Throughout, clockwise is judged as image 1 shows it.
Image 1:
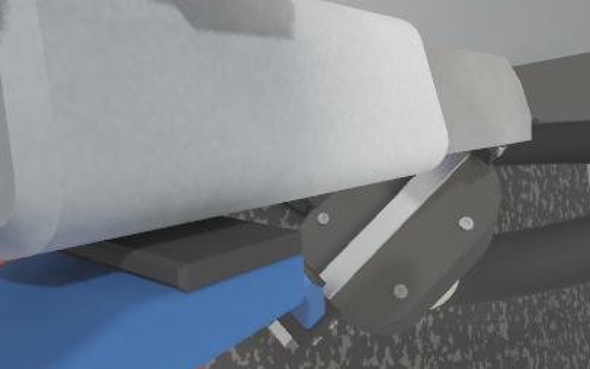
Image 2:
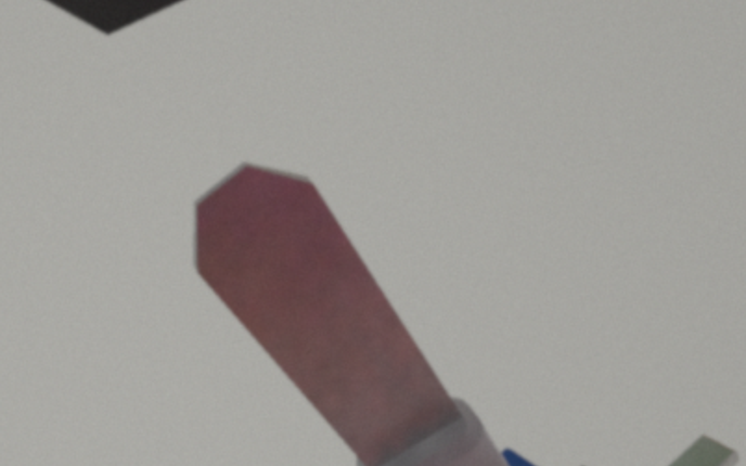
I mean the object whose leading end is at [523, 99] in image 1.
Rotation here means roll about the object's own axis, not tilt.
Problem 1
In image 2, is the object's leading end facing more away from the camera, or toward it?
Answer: toward
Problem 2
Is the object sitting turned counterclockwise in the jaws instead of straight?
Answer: yes
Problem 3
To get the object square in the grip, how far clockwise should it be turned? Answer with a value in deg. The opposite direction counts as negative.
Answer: 16
